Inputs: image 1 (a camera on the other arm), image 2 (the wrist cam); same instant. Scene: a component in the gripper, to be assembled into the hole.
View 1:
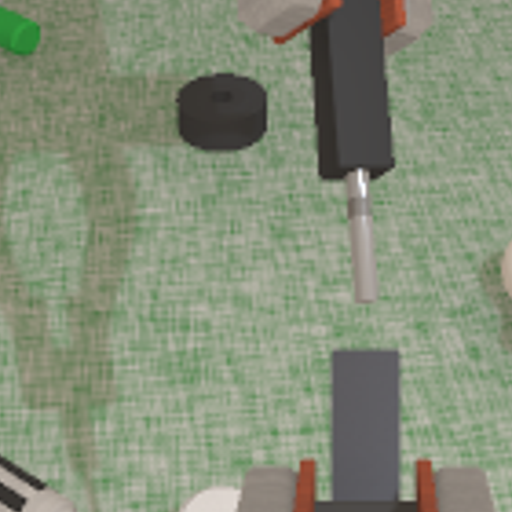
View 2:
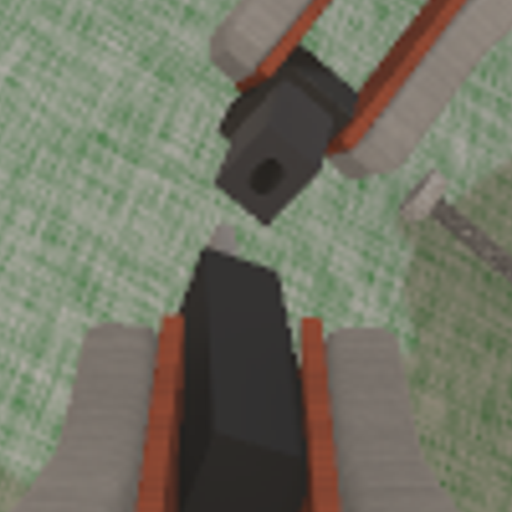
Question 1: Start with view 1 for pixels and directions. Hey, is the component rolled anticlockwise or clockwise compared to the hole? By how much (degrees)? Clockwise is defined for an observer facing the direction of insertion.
Unclear from this view: probably between 3° clockwise and 32° anticlockwise. A closer look or another angle would help.
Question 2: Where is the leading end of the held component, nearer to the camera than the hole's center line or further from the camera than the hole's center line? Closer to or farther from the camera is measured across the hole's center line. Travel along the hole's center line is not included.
further
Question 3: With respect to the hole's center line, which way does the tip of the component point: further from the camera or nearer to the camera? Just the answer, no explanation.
further
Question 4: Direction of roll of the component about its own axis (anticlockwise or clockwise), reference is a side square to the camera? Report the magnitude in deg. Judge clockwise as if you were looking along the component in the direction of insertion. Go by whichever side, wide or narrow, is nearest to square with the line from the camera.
Can't tell exactly from this view: probably between 13° anticlockwise and 67° anticlockwise. A closer look or another angle would help.
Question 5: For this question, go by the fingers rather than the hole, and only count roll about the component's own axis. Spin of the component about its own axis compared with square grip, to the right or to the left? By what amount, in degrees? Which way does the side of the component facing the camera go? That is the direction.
Hard to tell from this view: somewhere between 23° left and 12° right. A closer look or another angle would help.
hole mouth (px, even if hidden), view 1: (365, 357)
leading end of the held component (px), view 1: (367, 301)
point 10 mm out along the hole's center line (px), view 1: (365, 266)
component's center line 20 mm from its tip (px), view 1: (352, 127)
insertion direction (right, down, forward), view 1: [0.00, 0.93, -0.36]
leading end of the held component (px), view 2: (221, 240)
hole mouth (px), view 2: (266, 177)
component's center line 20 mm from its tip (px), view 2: (229, 321)
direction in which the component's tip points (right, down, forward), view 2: [-0.05, -0.16, 0.99]
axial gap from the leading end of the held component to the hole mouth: 7.5 mm
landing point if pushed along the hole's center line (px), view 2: (233, 210)
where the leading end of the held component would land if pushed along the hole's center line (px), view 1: (367, 368)
